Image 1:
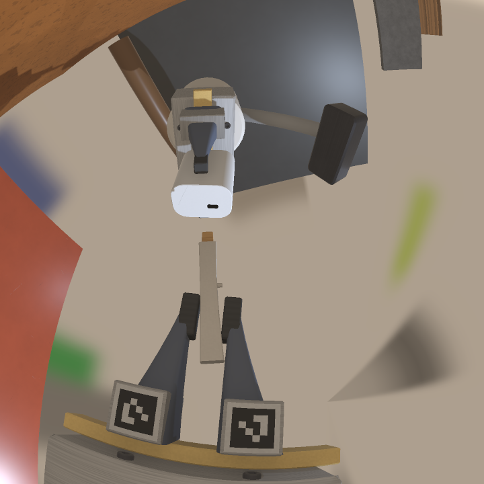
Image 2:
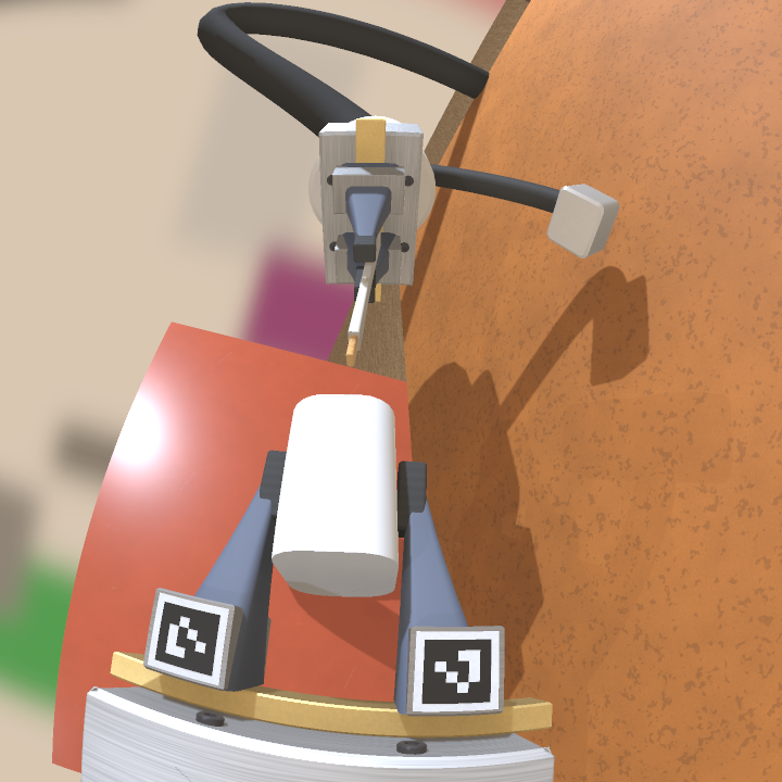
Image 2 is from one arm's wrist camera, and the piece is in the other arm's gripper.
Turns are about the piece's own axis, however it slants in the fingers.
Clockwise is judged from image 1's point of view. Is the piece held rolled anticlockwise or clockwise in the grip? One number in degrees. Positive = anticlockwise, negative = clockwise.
1
